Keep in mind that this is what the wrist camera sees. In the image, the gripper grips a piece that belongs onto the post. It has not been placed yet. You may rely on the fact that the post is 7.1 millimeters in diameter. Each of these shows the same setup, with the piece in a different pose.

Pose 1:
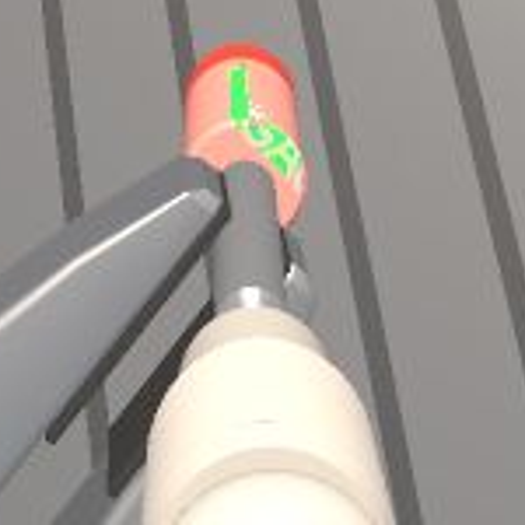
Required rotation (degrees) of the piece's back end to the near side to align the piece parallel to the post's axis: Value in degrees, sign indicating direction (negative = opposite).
-8

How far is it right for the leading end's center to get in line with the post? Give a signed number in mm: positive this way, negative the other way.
0.0

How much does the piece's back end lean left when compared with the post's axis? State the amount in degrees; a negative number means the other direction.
-1

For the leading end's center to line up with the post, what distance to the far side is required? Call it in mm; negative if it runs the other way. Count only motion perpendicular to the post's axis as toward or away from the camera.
0.0

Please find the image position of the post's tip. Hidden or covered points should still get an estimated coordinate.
(252, 336)

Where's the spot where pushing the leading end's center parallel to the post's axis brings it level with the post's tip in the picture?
(252, 336)

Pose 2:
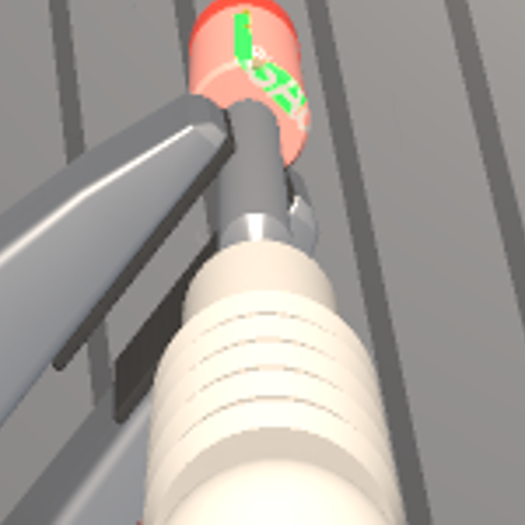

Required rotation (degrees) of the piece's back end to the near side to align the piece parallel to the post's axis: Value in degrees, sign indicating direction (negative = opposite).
1

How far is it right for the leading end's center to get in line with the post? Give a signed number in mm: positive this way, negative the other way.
0.0

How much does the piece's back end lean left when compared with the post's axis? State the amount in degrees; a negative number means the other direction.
0

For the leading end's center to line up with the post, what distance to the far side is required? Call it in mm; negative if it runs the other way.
-0.1

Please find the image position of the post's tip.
(257, 259)

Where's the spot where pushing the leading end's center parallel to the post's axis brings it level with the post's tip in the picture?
(257, 260)

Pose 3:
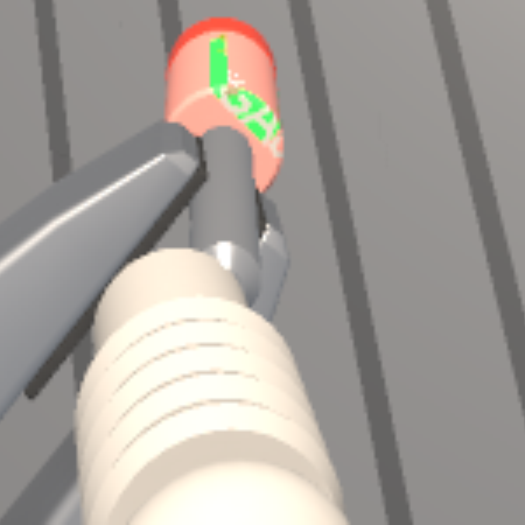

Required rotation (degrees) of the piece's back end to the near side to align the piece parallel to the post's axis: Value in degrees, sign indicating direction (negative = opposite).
0

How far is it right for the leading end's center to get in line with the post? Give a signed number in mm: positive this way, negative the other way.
4.8

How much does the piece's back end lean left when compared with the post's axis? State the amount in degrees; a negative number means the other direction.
-9

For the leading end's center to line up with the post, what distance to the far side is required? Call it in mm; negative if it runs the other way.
2.6

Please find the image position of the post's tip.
(224, 290)

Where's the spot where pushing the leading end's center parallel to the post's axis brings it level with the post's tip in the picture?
(174, 261)

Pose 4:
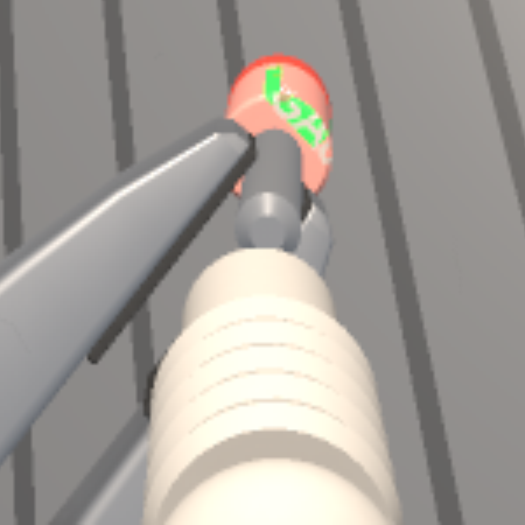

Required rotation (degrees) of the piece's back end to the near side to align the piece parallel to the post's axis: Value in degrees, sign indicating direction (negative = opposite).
8

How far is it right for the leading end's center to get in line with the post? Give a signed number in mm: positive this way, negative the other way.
0.0

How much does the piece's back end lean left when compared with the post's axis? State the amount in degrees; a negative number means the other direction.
-5

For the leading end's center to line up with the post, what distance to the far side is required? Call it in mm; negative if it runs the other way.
0.0

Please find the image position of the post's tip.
(267, 234)

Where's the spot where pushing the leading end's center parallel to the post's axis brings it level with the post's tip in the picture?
(267, 234)

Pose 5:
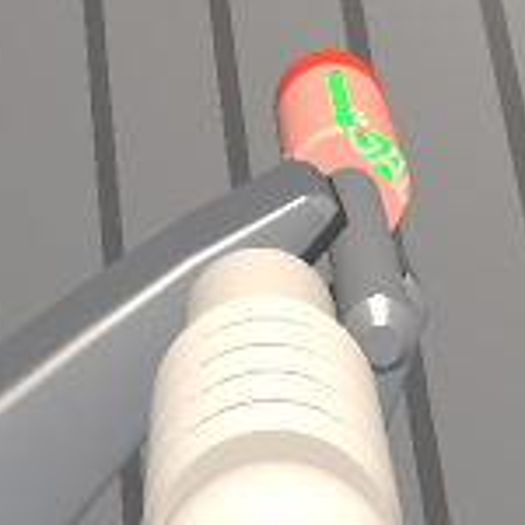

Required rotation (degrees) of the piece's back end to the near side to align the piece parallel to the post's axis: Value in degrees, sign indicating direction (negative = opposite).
0

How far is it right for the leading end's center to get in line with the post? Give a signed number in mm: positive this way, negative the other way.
10.7

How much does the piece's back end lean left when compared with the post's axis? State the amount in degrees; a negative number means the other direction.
0

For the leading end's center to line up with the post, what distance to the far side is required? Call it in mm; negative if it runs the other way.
7.3

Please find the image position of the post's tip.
(382, 345)

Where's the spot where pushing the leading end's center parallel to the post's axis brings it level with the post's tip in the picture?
(256, 282)

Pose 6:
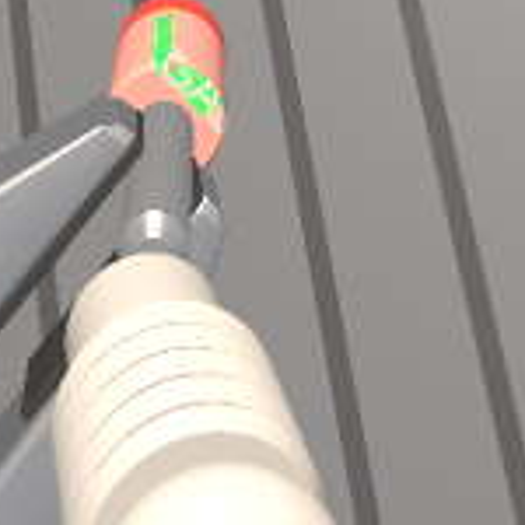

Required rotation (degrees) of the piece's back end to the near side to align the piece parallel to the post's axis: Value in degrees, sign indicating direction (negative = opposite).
-1

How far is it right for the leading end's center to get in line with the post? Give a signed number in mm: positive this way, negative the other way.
0.3

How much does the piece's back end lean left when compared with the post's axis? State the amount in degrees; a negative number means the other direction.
-11

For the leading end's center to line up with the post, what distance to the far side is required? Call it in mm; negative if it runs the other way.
0.0

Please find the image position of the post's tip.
(153, 257)

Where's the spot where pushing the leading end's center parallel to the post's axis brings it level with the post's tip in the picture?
(150, 258)

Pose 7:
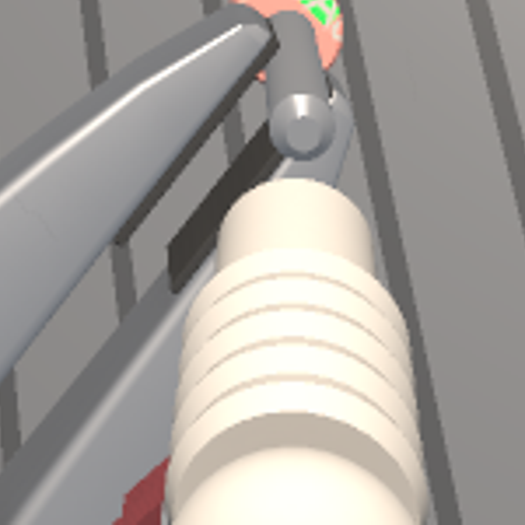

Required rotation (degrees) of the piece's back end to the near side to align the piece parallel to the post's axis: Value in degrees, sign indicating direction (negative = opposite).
9

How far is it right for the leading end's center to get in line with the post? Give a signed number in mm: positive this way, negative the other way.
2.3

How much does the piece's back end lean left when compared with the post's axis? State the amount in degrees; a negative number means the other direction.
5

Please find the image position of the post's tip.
(303, 134)

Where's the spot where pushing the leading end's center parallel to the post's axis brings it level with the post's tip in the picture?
(281, 134)
